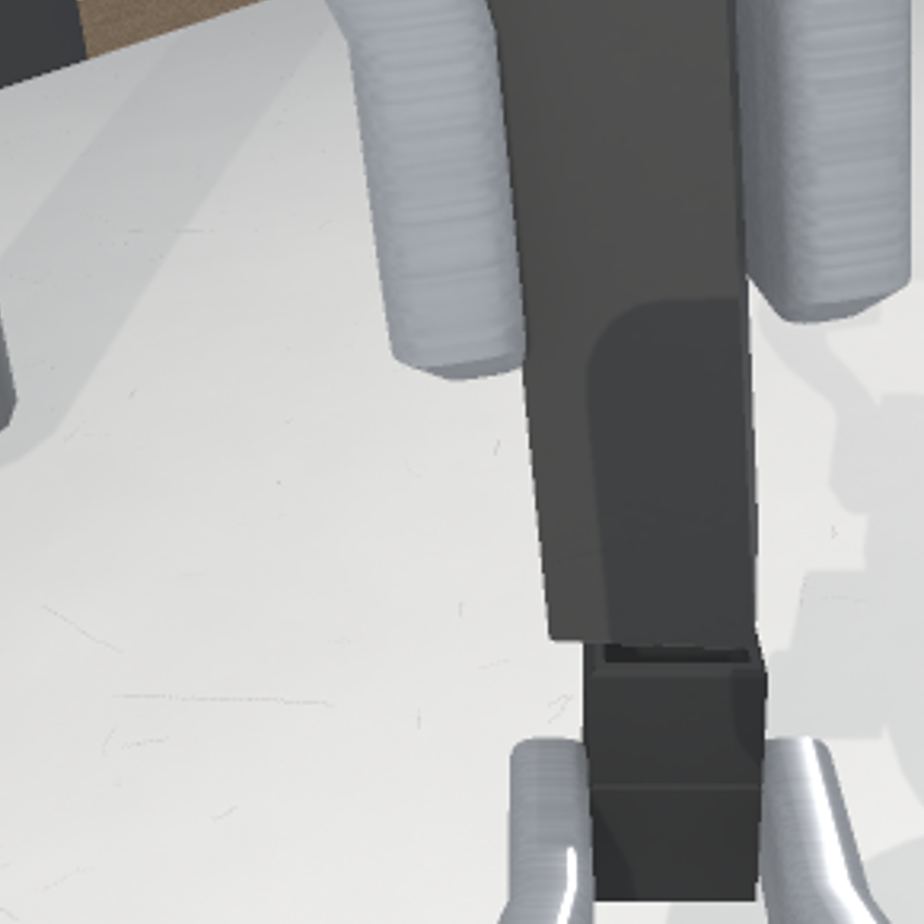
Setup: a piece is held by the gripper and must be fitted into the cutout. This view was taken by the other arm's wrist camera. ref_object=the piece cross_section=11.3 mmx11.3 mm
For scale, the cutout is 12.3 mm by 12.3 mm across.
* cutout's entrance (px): (671, 619)
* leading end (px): (659, 585)
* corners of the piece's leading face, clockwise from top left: (583, 530), (750, 534), (746, 649), (559, 641)
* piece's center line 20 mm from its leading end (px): (637, 277)
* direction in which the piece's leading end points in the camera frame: [0.09, 0.94, 0.33]
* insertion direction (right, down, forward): [0.00, 0.96, 0.27]
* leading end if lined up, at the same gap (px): (679, 330)
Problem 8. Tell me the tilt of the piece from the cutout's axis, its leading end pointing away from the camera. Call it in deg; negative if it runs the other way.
4
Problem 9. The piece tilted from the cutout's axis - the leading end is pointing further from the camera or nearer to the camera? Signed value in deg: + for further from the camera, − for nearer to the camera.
4
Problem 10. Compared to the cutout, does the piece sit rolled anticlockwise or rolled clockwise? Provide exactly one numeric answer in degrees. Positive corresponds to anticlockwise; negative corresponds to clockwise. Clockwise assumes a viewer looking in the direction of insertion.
-10
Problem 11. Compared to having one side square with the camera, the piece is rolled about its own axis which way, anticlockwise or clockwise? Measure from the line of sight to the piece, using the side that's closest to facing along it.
clockwise
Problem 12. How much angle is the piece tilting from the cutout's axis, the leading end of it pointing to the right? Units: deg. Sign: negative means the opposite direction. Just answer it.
5
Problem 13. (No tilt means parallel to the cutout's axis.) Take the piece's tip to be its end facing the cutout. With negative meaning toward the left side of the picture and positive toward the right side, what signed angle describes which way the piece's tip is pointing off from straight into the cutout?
+5°
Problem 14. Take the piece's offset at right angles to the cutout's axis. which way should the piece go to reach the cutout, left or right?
right
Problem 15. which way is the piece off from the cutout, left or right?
left
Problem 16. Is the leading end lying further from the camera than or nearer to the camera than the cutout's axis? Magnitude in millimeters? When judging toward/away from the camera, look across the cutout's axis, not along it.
37 mm nearer
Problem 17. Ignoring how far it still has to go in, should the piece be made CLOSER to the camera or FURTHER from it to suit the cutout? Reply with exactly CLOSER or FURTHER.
FURTHER
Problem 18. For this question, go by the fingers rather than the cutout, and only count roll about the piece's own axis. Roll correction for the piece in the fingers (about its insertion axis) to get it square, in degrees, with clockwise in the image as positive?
-19°
